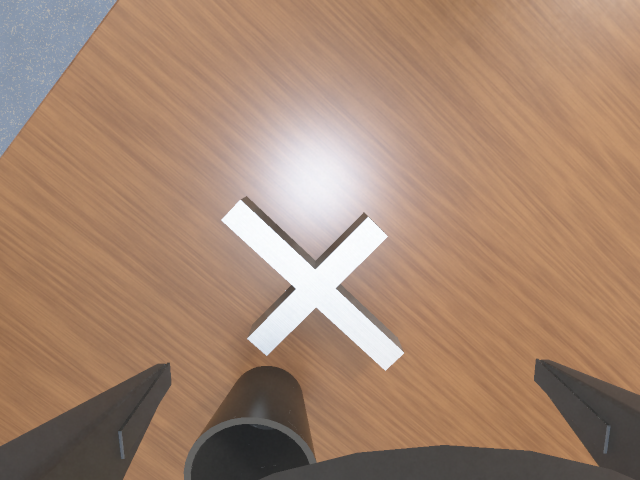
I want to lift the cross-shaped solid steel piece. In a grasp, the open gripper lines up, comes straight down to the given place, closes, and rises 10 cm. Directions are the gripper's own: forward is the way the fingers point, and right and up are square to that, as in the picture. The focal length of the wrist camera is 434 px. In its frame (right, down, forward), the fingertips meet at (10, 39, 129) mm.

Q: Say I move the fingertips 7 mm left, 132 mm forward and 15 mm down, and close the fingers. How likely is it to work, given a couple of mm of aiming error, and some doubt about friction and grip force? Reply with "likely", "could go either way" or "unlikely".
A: likely

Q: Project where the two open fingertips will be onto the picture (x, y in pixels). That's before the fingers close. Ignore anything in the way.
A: (234, 287) and (413, 285)
